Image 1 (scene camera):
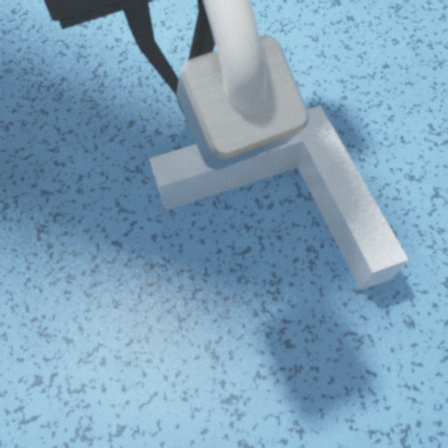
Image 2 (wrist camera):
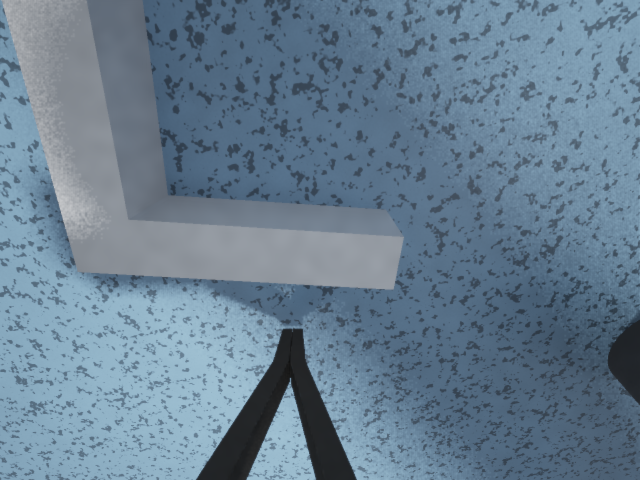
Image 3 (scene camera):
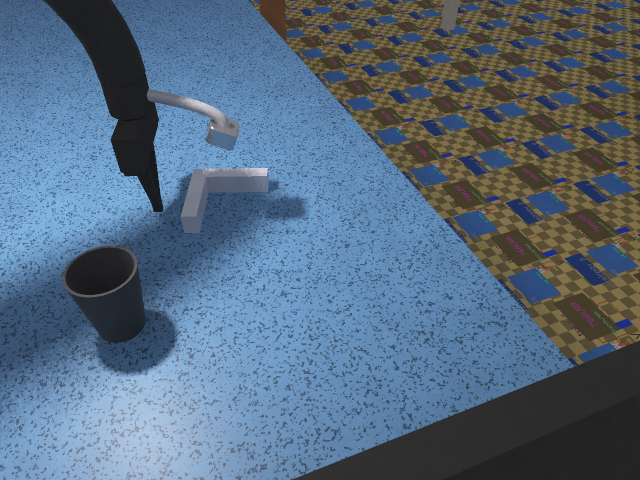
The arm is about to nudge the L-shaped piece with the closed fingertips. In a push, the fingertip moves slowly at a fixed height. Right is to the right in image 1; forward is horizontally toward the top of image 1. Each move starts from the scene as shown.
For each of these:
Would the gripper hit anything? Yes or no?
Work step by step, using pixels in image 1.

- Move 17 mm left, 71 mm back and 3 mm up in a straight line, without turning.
Path of the gripper's tip: (188, 109) to (155, 202)
Height above the table: 12 mm to 15 mm
After 40 mm, a finger hits the L-shaped piece at (162, 155).
Answer: Yes

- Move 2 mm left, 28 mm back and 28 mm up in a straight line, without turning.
Path of the gripper's tip: (188, 109) to (179, 116)
Height above the table: 12 mm to 40 mm
Nothing is in the way.
Answer: No

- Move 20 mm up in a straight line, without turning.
Path of the gripper's tip: (188, 109) to (185, 88)
Height above the table: 12 mm to 33 mm
Nothing is in the way.
Answer: No

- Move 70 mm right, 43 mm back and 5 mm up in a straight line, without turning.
Path of the gripper's tip: (188, 109) to (299, 158)
Height above the table: 12 mm to 17 mm
After 43 mm, a finger hits the L-shaped piece at (240, 130).
Answer: Yes

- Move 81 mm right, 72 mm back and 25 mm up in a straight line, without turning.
Path of the gripper's tip: (188, 109) to (326, 181)
Height above the table: 12 mm to 38 mm
After 40 mm, a finger hits the L-shaped piece at (229, 134).
Answer: Yes
